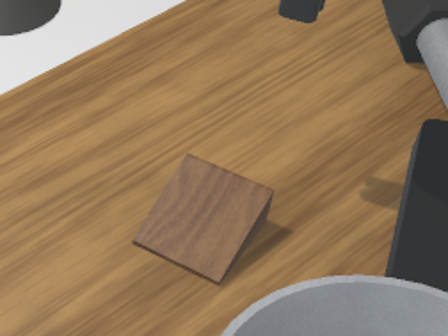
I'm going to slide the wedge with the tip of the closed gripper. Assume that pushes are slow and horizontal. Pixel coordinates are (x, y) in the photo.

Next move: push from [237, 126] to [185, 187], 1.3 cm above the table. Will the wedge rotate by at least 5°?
Yes
